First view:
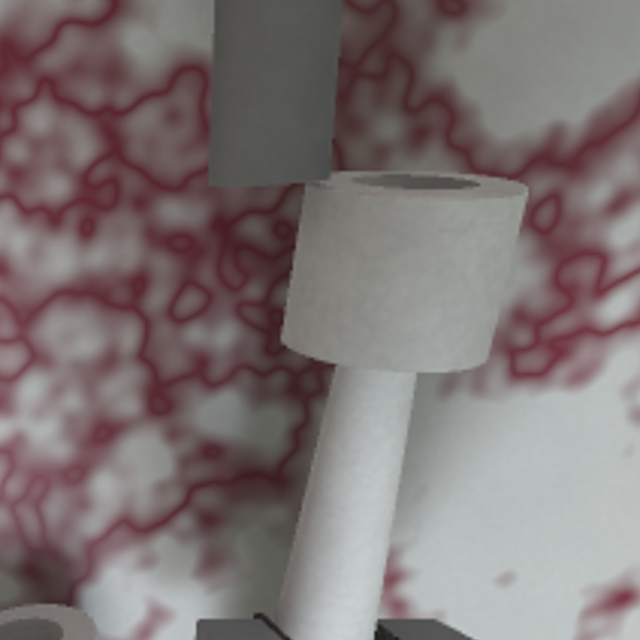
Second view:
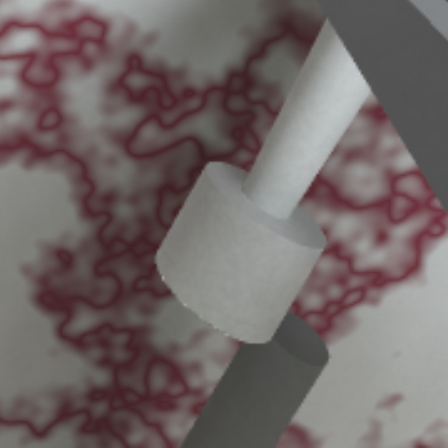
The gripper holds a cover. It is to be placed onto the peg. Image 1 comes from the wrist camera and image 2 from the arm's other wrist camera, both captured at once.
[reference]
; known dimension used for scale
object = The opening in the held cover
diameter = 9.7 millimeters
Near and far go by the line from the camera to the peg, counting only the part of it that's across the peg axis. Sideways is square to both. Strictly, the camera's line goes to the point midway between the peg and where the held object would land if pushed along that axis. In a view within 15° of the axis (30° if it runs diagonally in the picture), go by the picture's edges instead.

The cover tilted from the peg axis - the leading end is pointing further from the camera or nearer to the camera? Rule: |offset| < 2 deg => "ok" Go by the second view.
Nearer
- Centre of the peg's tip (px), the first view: (267, 182)
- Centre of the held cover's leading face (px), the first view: (413, 181)
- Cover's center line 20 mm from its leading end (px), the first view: (368, 405)
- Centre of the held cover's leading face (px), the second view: (212, 294)
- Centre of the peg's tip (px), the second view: (294, 334)
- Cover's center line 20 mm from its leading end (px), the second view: (286, 165)
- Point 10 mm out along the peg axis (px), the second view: (331, 275)
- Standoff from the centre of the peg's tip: 1 mm
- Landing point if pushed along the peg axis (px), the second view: (208, 300)
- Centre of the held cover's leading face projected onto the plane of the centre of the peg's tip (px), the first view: (415, 169)
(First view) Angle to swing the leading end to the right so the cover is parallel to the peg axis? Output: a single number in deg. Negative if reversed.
-5
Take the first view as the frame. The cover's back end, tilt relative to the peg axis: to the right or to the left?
Left
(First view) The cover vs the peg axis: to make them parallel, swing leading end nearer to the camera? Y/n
No
